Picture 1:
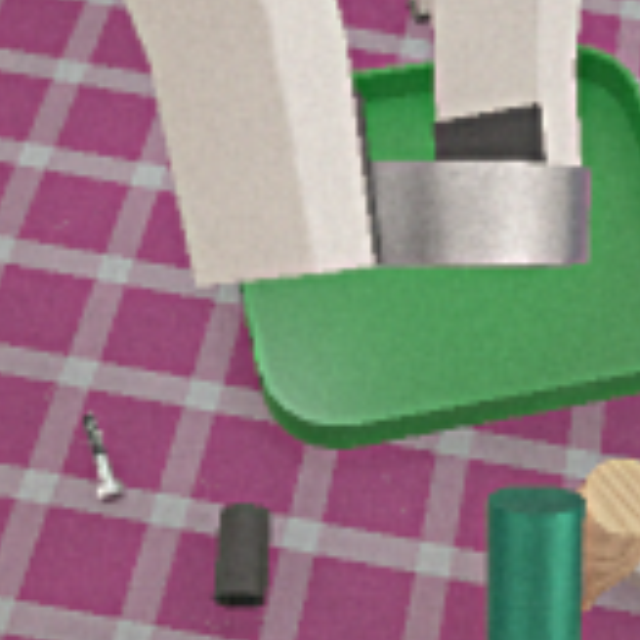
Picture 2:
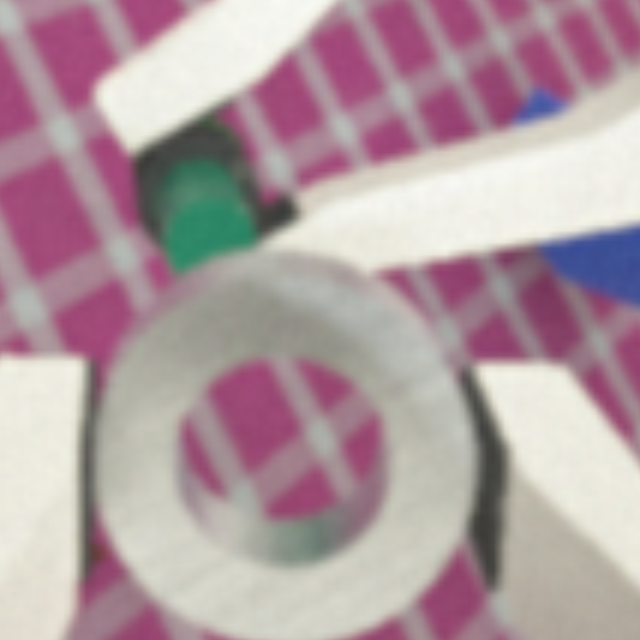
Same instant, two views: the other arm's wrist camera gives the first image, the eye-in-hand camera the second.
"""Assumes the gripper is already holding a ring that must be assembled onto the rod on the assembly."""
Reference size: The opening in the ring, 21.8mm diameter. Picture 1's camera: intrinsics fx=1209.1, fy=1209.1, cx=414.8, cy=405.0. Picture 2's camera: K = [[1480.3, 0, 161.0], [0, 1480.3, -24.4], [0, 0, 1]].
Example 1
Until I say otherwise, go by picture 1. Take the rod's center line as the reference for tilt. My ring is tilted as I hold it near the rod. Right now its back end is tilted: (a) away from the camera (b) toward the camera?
a
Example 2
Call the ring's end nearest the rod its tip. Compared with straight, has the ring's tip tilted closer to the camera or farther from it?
Closer to the camera.
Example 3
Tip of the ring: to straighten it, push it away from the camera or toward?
Away
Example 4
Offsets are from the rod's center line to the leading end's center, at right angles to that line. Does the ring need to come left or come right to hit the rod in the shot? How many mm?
Right, 13.7 mm
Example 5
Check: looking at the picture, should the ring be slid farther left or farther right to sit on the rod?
Farther right
